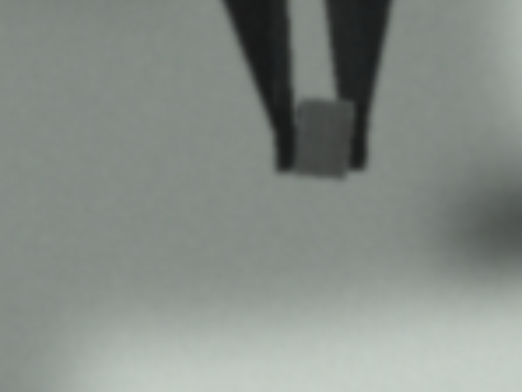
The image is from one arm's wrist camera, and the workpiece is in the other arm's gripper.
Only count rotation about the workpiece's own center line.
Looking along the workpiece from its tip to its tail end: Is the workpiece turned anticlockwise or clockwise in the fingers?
Clockwise
